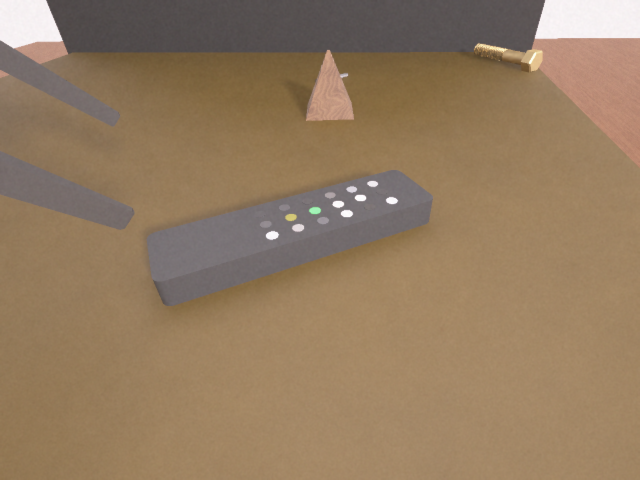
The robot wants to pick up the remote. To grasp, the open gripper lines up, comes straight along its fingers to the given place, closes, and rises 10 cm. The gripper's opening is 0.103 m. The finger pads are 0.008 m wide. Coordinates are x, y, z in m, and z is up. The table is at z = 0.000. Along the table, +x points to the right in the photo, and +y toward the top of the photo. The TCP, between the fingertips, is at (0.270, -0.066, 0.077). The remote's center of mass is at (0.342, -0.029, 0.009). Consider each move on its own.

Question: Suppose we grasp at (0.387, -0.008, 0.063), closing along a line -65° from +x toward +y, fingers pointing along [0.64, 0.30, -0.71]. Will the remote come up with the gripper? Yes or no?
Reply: No

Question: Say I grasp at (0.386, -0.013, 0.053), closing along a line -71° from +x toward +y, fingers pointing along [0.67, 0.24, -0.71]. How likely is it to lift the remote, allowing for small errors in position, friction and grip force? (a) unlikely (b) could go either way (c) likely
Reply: a

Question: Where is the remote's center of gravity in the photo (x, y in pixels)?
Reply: (298, 227)

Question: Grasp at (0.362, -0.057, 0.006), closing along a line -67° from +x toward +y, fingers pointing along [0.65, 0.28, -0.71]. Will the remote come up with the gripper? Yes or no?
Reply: No

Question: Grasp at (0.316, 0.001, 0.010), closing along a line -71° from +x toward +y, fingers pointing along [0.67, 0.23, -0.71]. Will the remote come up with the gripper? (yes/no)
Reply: no

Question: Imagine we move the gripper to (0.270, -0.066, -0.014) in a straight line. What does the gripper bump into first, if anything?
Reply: The table
